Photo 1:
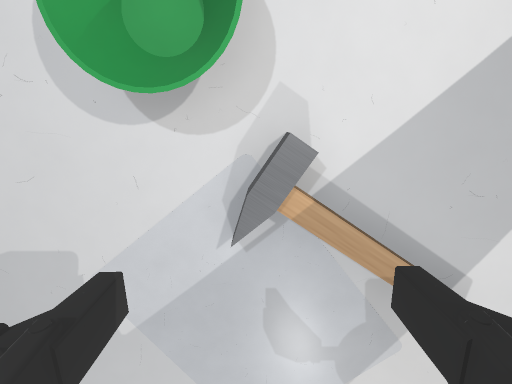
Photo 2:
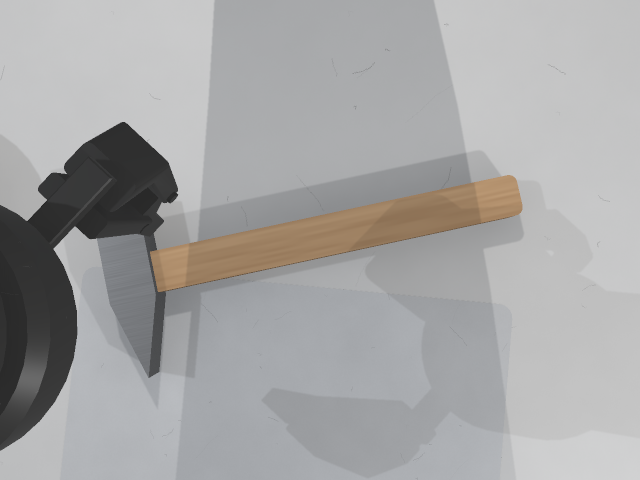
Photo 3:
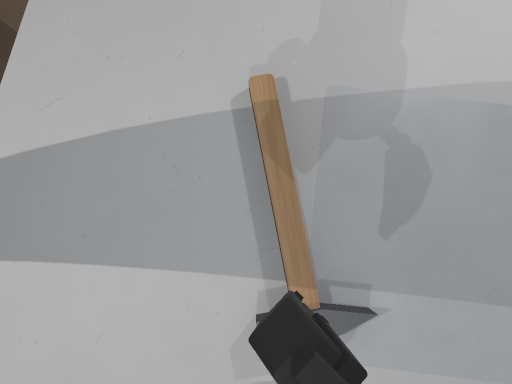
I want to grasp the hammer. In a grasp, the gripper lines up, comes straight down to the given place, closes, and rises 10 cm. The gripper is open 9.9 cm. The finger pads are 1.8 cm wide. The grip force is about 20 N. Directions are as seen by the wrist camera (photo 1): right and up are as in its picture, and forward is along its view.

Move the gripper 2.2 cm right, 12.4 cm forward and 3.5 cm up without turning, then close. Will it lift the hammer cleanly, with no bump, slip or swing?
Yes

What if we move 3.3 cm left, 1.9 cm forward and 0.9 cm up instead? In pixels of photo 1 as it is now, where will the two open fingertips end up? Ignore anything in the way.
[71, 256] and [295, 252]

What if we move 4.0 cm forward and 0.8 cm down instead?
[163, 279] and [353, 275]

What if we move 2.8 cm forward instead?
[154, 270] and [362, 266]

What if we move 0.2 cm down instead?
[125, 299] and [392, 293]

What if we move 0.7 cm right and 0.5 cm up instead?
[145, 280] and [413, 274]

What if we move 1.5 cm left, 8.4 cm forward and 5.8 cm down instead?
[163, 330] and [308, 328]
